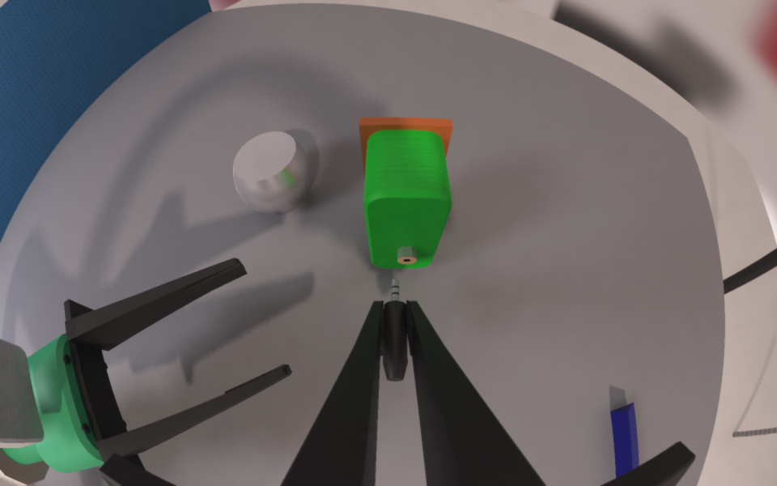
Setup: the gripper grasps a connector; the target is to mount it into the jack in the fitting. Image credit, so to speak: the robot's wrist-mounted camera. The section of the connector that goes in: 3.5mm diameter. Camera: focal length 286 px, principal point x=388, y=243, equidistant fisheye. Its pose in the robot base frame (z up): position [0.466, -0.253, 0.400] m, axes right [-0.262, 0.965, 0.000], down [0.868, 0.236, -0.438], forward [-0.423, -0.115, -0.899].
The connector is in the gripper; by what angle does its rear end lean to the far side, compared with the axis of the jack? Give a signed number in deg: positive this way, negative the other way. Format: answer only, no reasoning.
-14
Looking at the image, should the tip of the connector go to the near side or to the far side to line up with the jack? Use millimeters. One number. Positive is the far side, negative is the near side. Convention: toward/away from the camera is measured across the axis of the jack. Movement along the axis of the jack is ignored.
3.5
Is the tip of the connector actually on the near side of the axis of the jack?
yes
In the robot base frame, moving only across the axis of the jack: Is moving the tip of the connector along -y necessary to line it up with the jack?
no
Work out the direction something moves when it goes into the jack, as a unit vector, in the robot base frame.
[-0.97, -0.26, 0.00]
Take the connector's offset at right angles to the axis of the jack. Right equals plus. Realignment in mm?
5.9 mm
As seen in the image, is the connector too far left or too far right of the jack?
Too far left
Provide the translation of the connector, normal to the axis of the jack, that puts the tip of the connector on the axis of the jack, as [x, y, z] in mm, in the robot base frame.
[-1.6, 5.9, -3.2]
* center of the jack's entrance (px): x=406, y=260
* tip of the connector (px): x=395, y=279
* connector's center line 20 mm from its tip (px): x=395, y=317
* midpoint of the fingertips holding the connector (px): x=394, y=312
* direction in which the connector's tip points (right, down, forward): [0.01, -0.77, 0.64]
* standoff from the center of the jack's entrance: 11.4 mm
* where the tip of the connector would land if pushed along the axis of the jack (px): x=395, y=257
